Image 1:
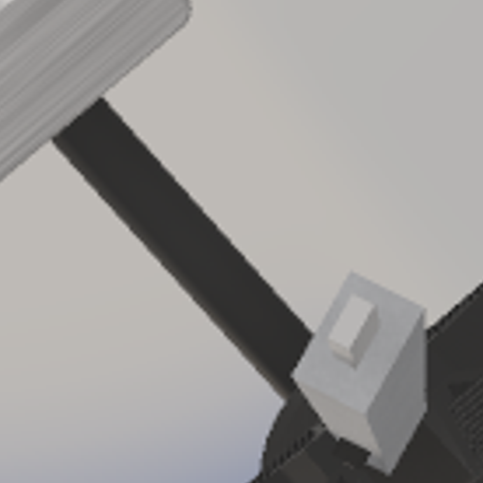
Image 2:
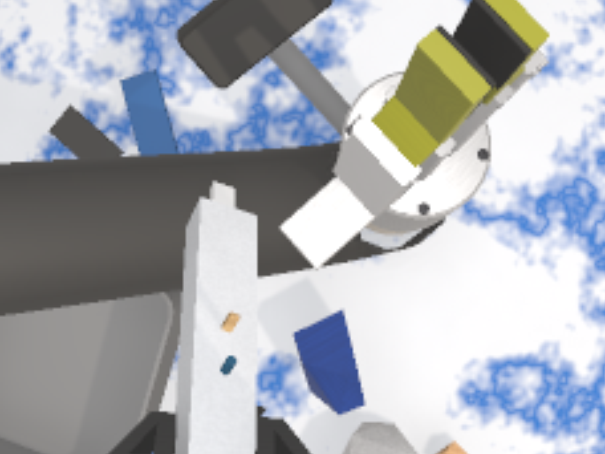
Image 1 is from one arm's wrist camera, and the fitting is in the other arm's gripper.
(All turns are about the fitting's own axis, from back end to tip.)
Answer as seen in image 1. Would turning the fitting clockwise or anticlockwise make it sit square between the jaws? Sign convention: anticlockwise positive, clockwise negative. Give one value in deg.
-20
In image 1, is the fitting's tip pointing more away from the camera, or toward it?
toward
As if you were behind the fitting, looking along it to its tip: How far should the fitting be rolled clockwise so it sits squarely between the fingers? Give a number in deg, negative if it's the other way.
-20
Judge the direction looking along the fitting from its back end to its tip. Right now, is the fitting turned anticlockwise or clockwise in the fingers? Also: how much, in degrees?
clockwise, 20°
